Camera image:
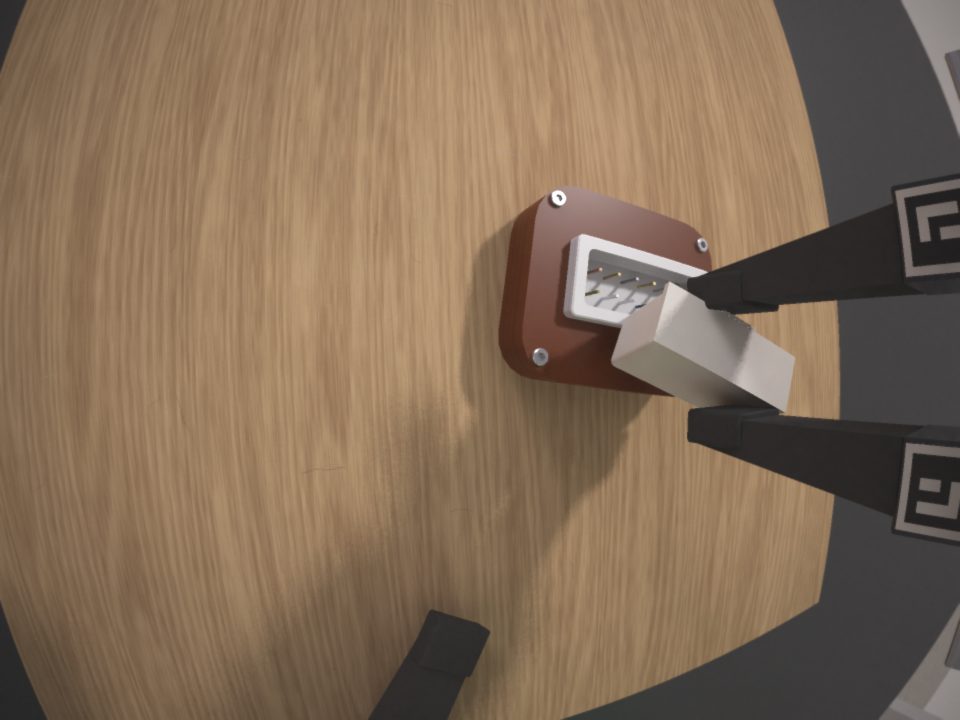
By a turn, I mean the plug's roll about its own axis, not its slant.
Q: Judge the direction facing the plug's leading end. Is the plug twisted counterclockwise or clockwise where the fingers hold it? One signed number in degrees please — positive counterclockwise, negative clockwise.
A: +25
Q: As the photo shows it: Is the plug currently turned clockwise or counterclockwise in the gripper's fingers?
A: Clockwise
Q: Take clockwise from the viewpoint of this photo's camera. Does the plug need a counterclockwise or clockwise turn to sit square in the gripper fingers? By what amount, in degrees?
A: 25° counterclockwise
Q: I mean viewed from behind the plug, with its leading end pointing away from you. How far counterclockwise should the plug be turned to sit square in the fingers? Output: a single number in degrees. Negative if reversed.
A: +25
